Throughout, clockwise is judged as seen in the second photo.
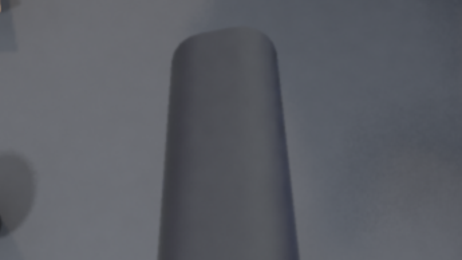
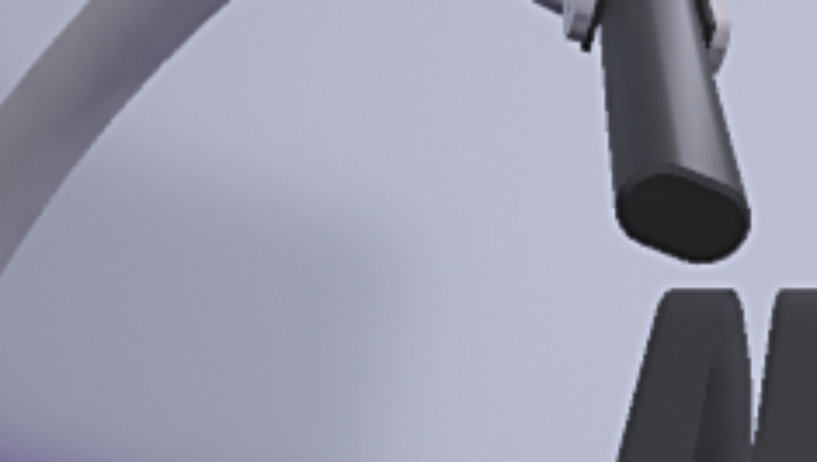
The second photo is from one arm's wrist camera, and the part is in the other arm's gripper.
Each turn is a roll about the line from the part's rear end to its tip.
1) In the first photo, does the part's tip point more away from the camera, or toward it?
away

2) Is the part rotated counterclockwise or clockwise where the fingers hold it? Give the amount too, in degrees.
10.6 degrees clockwise
